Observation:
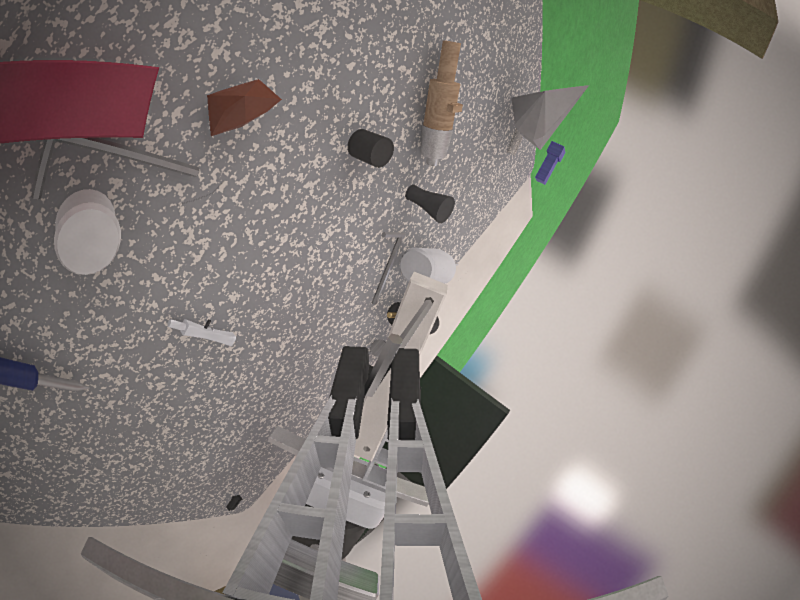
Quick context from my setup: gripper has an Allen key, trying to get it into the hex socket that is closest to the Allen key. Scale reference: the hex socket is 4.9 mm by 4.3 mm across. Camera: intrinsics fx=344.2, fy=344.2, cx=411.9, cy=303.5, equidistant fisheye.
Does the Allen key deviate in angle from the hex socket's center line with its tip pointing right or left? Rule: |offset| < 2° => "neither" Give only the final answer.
right

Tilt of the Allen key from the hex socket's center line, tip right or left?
right

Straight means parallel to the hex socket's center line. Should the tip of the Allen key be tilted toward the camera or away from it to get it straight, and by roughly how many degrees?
Away from the camera, 10°

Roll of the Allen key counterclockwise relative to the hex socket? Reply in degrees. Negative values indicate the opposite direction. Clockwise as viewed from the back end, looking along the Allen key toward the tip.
-6
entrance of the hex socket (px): (428, 301)
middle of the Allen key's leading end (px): (428, 303)
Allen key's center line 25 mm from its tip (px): (410, 329)
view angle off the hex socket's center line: 19°
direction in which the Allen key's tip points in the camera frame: [0.33, -0.42, 0.85]
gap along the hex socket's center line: 0.26 cm
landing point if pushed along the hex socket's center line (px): (429, 301)
